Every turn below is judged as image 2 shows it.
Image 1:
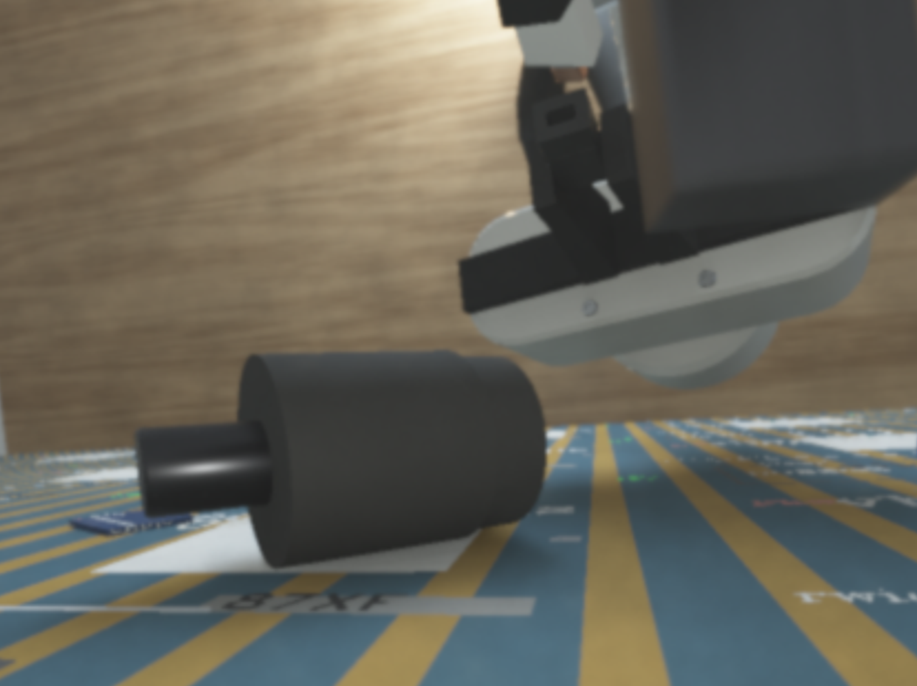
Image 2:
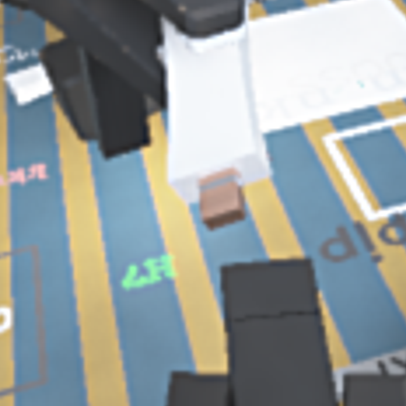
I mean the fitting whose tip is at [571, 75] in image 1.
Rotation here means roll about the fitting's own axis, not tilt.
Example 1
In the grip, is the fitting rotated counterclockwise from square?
yes
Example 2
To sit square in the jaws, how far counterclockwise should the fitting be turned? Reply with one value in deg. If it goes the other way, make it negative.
-22.2
